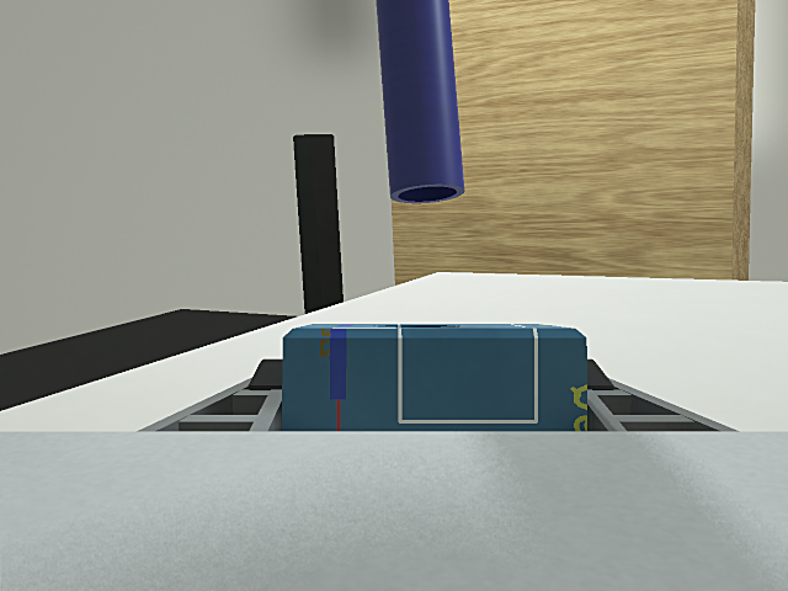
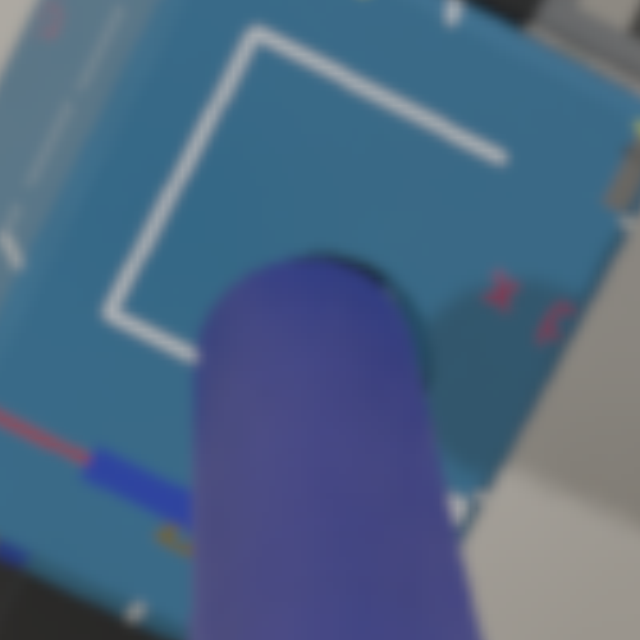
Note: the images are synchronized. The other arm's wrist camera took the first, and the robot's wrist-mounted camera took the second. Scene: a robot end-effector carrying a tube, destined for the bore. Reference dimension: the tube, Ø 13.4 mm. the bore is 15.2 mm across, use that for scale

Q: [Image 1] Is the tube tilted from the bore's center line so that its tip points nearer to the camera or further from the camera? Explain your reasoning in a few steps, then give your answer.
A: Tip at (427, 194)
30 mm back along its center line: (415, 35)
If it were straight, that would be at (427, 27)
The difference has a component of 6.1 px further from the camera
At about 1.86 px/mm, that's 6.1 / 1.86 = 3.3 mm
Its back end leans asin(3.3 / 30) = 6° that way, so its tip points nearer to the camera
Answer: nearer
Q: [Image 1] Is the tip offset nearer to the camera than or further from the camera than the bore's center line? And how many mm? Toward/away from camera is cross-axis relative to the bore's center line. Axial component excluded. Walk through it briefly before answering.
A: Image 1: tip at (427, 194), bore at (417, 326)
Image 2: tip at (304, 367), bore at (318, 366)
Let g be the gap along the axis, d the offset away from image 1's camera, and s the offset to the right in image 1
s ≈ 1.8 mm
In image 1 it looks 23.6 mm out along the axis: 1.0 g + 0.03 d = 23.6
In image 2 it looks -0.5 mm out along the axis: 0.25 g - 0.9 d - 0.36 s = -0.5
Solving: g = 23.4 mm, d = 6.3 mm
Answer: further, 6.3 mm
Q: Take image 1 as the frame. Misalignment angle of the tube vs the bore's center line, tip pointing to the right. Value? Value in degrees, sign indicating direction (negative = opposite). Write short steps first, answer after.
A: Tip at (427, 194)
30 mm back along its center line: (415, 35)
If it were straight, that would be at (427, 27)
The difference has a component of 12.3 px to the left
At about 5.51 px/mm, that's 12.3 / 5.51 = 2.2 mm
Its back end leans asin(2.2 / 30) = 4° that way, so its tip points to the right
Answer: 4
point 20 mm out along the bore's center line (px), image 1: (417, 209)
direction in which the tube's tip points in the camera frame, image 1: [0.07, 0.99, -0.12]
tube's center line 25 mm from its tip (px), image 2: (315, 462)
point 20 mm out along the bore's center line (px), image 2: (369, 430)
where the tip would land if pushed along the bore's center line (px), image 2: (249, 297)
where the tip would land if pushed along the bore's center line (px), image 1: (427, 325)
